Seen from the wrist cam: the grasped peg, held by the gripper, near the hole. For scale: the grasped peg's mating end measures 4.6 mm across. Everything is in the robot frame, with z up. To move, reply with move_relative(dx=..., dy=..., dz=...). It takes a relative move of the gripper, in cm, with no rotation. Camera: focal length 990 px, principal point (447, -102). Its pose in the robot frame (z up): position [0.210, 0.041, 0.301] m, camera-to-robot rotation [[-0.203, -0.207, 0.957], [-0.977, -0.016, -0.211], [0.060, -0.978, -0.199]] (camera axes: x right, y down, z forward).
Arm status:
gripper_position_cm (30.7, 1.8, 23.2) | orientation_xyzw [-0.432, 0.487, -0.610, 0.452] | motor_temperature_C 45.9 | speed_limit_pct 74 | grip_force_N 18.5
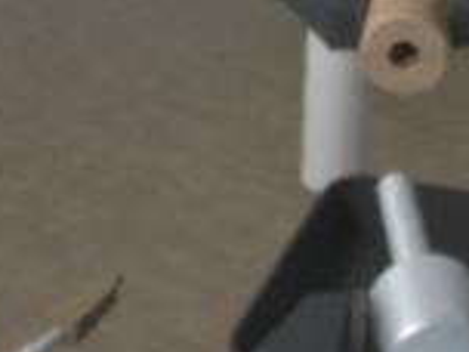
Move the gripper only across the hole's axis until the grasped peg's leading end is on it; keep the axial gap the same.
move_relative(dx=0.0, dy=0.1, dz=0.5)
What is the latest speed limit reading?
74%
